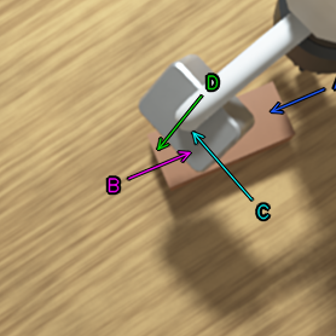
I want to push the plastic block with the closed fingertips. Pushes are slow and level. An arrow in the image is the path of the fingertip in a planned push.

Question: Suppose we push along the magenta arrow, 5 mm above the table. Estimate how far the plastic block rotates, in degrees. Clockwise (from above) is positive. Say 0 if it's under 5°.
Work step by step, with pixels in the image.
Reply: The push goes from (128, 178) to (189, 152).
In the image, it goes mostly right.
The center of mass is at (220, 137).
The push's line passes through the center of mass.
Pushing right, through the center of mass, slides it with almost no turn.
Answer: 0
